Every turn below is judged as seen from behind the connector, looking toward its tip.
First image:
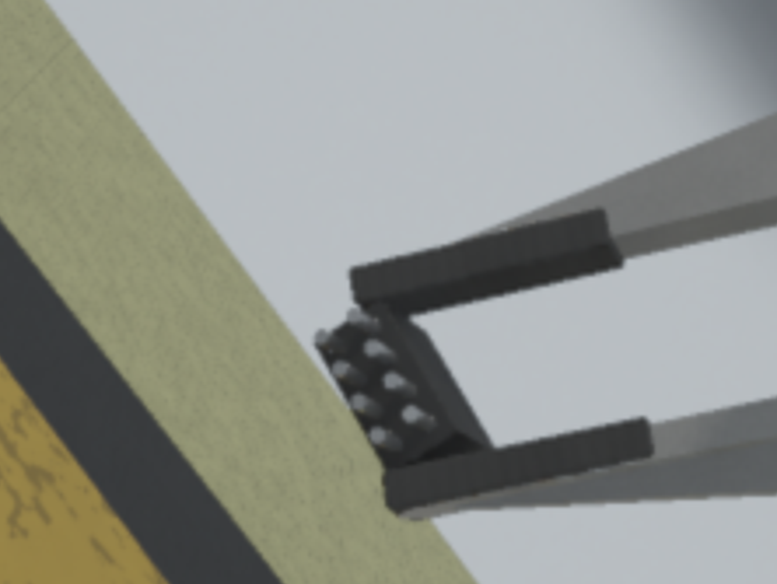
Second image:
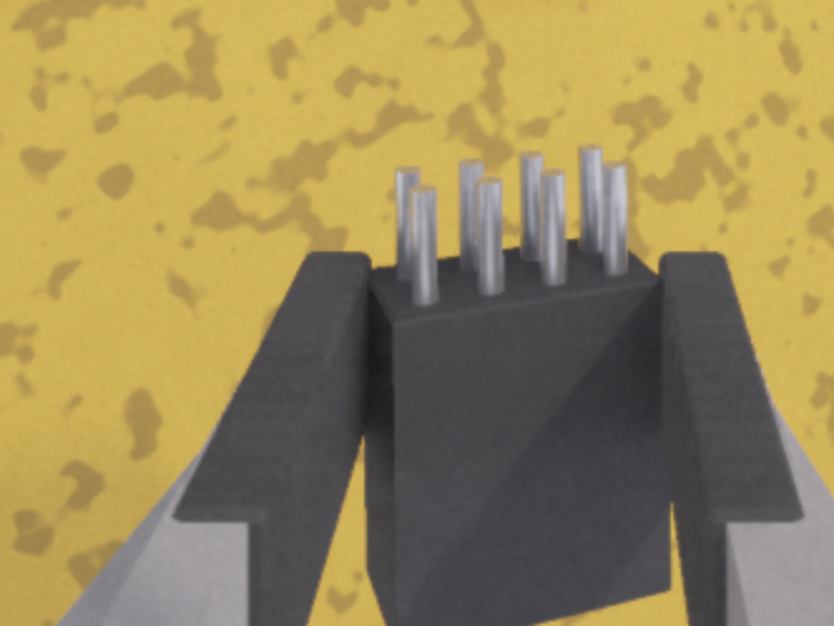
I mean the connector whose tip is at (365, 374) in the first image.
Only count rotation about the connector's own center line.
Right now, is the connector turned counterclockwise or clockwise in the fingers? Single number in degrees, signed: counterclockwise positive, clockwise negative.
-20
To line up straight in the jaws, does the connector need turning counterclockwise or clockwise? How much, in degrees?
20 degrees counterclockwise
